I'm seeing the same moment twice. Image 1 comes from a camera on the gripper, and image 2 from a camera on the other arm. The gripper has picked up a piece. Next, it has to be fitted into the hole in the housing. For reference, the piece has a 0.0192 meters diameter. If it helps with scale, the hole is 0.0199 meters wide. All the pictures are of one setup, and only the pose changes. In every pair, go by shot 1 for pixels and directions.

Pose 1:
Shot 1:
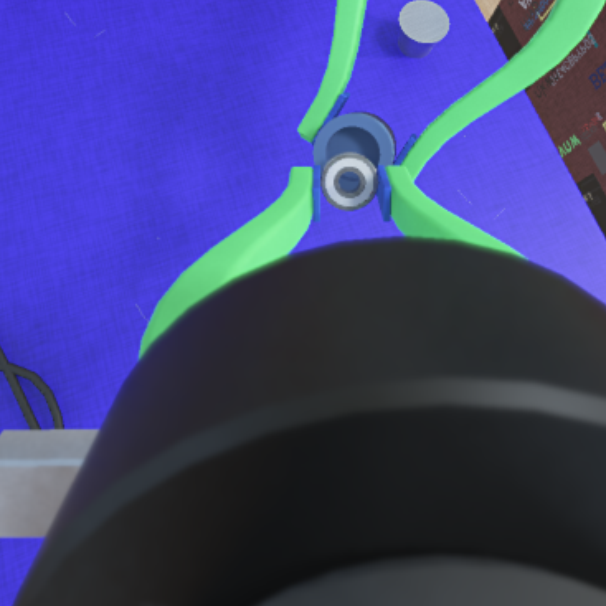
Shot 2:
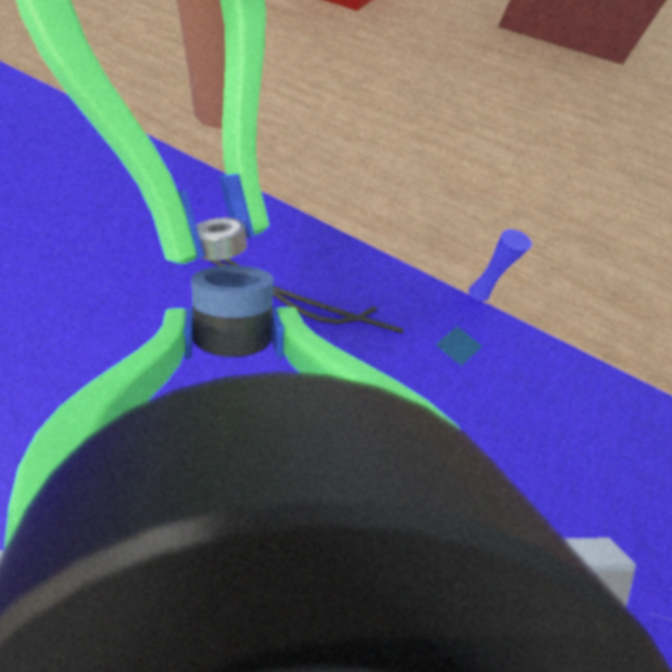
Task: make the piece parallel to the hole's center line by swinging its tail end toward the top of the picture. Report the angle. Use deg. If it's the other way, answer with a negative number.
-3.3
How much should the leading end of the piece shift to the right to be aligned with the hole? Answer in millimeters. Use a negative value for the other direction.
0
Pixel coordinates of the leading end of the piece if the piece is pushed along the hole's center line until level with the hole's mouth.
(352, 175)

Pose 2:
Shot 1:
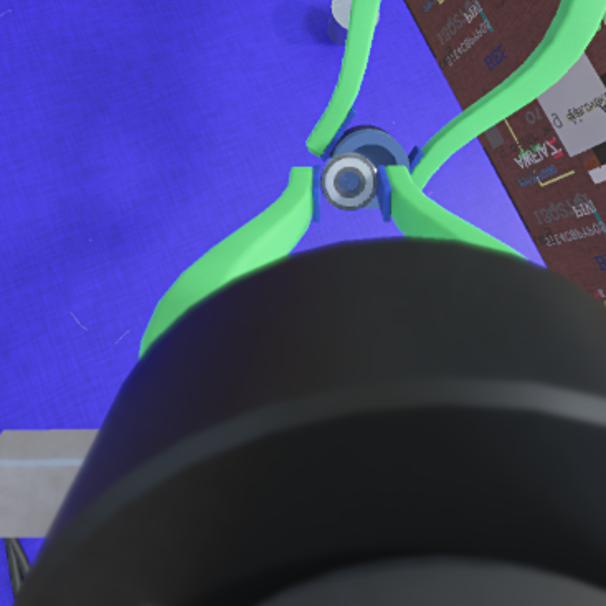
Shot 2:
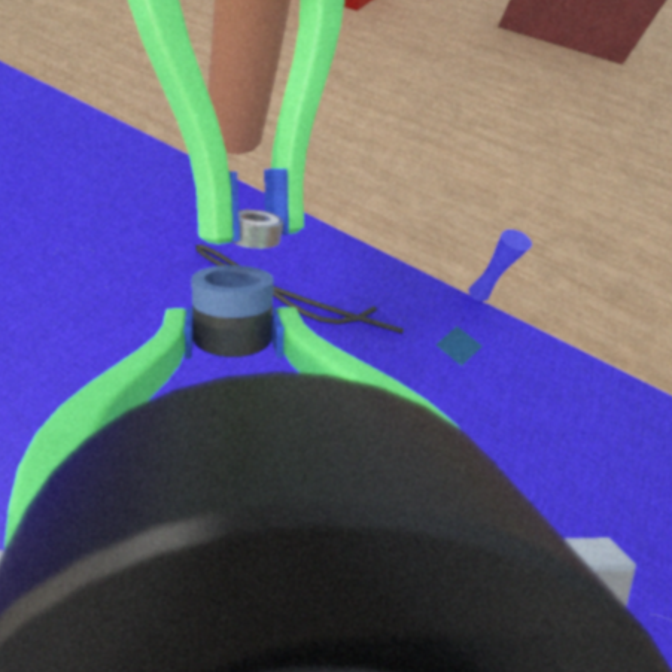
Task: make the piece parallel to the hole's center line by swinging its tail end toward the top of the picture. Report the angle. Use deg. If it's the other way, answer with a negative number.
-6.5
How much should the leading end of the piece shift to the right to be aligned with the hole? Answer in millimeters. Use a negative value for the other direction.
9
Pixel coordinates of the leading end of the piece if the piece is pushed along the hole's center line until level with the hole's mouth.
(346, 172)

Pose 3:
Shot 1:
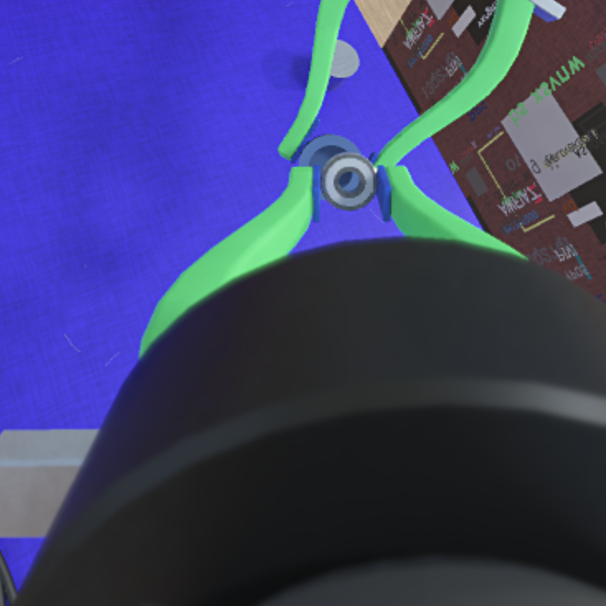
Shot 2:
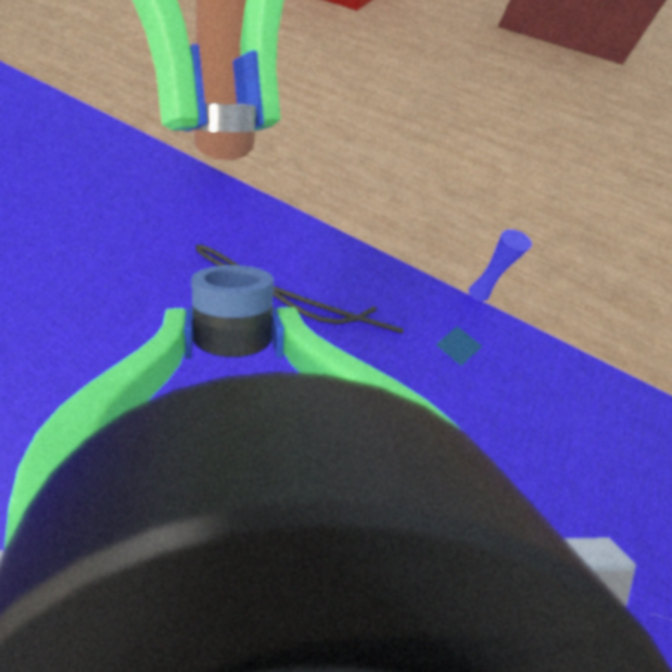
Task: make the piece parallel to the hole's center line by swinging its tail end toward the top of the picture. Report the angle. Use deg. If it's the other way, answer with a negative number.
0.0
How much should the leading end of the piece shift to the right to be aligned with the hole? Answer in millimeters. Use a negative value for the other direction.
-4
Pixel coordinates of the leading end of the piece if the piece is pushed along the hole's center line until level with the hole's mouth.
(339, 167)

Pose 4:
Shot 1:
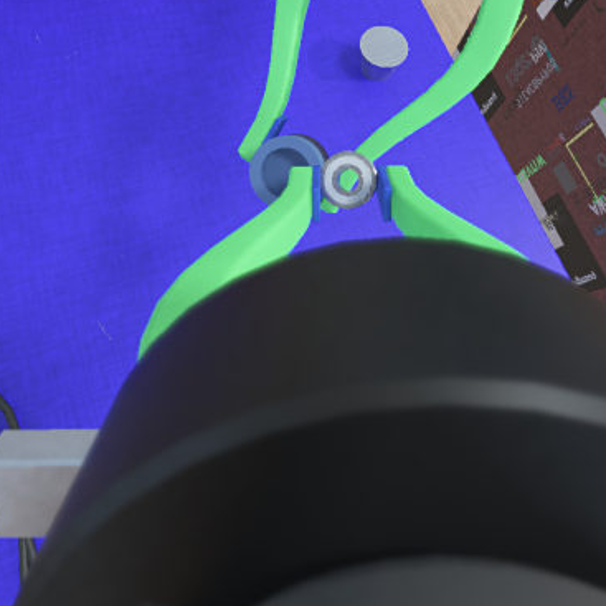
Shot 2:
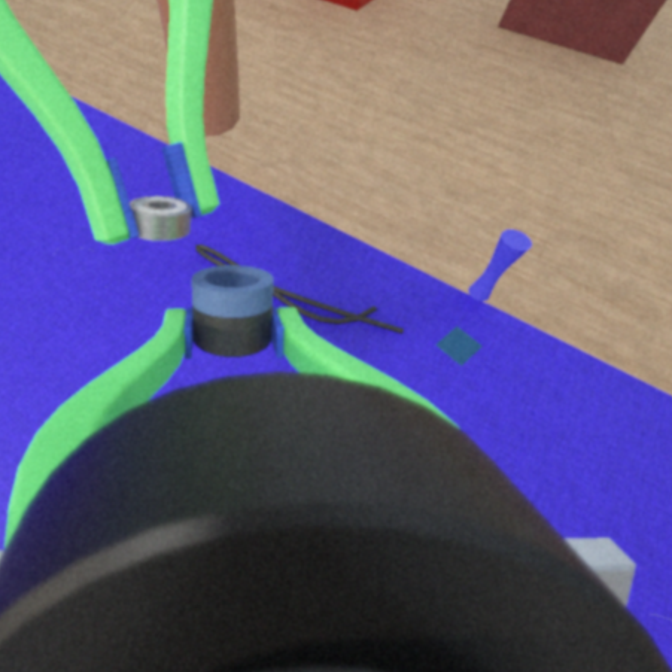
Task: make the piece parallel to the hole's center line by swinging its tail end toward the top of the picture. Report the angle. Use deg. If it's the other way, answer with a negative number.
-7.1
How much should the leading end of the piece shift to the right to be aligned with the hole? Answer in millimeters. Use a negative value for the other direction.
-28
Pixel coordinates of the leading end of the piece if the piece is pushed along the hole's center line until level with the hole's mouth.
(356, 173)
